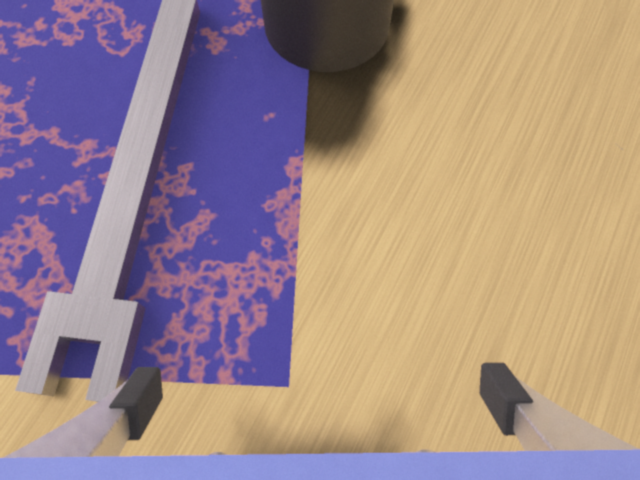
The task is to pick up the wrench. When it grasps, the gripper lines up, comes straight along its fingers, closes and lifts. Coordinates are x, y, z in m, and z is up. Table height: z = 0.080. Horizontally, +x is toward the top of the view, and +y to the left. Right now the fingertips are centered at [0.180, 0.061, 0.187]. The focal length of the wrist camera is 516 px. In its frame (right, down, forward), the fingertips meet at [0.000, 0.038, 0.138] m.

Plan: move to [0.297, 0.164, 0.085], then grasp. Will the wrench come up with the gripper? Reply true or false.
true
